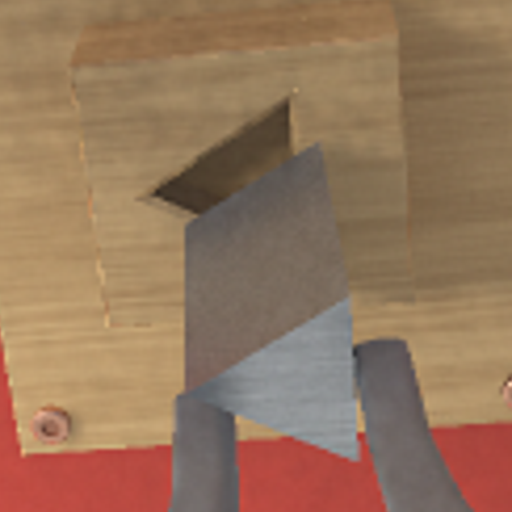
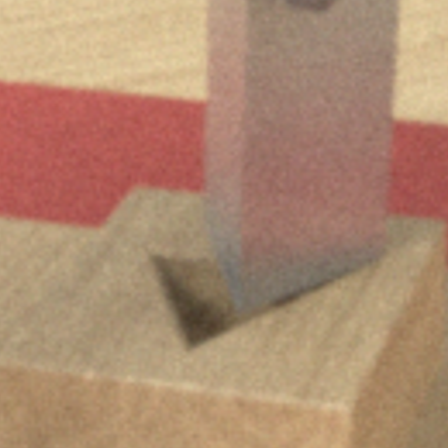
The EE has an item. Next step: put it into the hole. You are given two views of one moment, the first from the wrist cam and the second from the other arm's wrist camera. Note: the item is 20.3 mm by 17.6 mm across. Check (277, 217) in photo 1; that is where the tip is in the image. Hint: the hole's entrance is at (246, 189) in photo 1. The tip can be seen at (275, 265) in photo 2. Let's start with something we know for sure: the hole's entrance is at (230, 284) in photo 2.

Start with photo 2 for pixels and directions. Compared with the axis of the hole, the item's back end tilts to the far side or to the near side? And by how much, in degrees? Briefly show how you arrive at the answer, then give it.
Tip at (275, 265)
20 mm back along its center line: (282, 86)
If it were straight, that would be at (270, 87)
The difference has a component of 1.9 px to the far side
At about 3.84 px/mm, that's 1.9 / 3.84 = 0.5 mm
Its back end leans asin(0.5 / 20) = 1° that way, so its tip points to the near side
Answer: 1° to the far side

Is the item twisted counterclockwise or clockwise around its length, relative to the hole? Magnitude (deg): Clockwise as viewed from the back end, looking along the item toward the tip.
1° clockwise

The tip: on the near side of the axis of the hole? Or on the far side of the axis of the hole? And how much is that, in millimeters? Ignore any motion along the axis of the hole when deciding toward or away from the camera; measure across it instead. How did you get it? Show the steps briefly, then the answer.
Photo 2: tip at (275, 265), hole at (230, 284)
Photo 1: tip at (277, 217), hole at (246, 189)
Let g be the gap along the axis, d the offset away from photo 2's camera, and s the offset to the right in photo 2
s ≈ 4.7 mm
In photo 2 it looks 1.8 mm out along the axis: 0.88 g + 0.47 d - 0.01 s = 1.8
In photo 1 it looks 4.1 mm across the axis (right is positive): 0.9 d + 0.44 s = 4.1
Solving: g = 0.9 mm, d = 2.3 mm
Answer: 2.3 mm to the far side

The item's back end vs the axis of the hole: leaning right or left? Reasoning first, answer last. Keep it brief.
Tip at (275, 265)
20 mm back along its center line: (282, 86)
If it were straight, that would be at (270, 87)
The difference has a component of 12.2 px right
At about 10.01 px/mm, that's 12.2 / 10.01 = 1.2 mm
Its back end leans asin(1.2 / 20) = 3° that way, so its tip points left
Answer: right
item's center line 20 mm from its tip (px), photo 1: (287, 294)
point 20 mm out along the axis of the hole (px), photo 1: (244, 257)
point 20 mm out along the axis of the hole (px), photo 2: (223, 106)
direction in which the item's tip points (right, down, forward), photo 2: [-0.05, 0.89, 0.45]
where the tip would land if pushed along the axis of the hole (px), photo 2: (276, 272)
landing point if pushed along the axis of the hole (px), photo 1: (277, 214)

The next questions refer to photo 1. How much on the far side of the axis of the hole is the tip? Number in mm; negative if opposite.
3.4

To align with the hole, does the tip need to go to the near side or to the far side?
near side

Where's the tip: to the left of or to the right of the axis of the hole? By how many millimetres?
4.0 mm right

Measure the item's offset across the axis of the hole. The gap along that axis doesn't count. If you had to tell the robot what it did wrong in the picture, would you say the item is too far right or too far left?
I'd say it's too far right.
